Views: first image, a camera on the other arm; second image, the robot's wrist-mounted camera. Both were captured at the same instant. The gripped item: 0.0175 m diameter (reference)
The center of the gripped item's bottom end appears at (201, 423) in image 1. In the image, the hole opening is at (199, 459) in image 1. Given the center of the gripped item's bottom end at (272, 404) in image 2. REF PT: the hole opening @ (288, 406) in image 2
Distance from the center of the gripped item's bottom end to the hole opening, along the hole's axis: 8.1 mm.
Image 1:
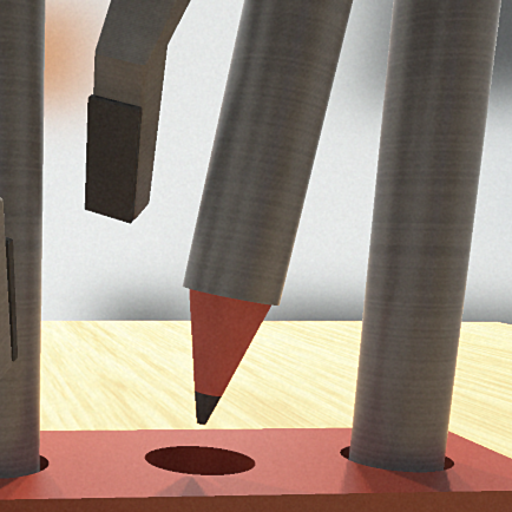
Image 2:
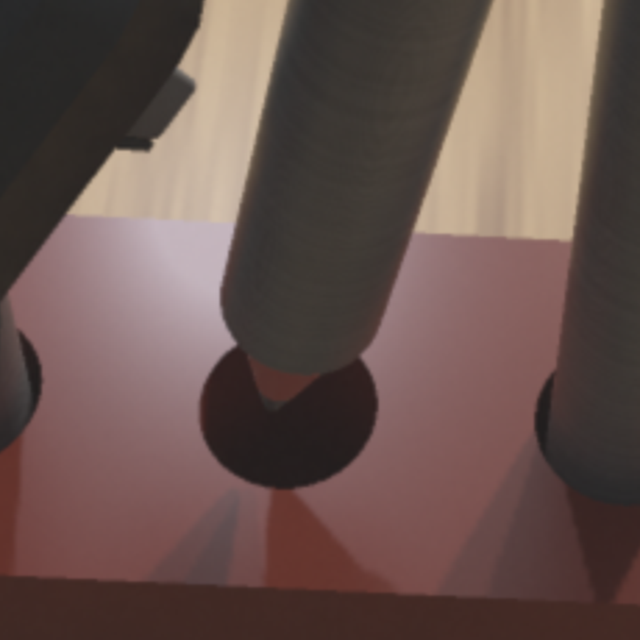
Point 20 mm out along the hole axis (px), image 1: (205, 356)
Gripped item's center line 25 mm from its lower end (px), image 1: (231, 289)
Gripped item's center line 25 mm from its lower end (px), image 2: (303, 294)
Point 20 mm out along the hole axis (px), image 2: (284, 318)
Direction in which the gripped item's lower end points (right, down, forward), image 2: [-0.23, 0.64, 0.73]
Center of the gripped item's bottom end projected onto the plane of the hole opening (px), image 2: (274, 437)
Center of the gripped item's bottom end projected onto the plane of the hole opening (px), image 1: (198, 465)

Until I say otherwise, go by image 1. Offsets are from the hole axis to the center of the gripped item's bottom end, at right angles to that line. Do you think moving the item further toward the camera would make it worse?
Yes

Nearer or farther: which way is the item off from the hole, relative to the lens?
Nearer

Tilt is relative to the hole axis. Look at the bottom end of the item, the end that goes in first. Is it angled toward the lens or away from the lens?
toward

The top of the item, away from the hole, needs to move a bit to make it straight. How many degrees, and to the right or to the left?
9° to the left

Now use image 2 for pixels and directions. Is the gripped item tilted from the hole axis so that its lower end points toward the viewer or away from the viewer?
Away

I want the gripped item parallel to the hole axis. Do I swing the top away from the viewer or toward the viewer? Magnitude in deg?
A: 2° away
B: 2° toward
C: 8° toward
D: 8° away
A
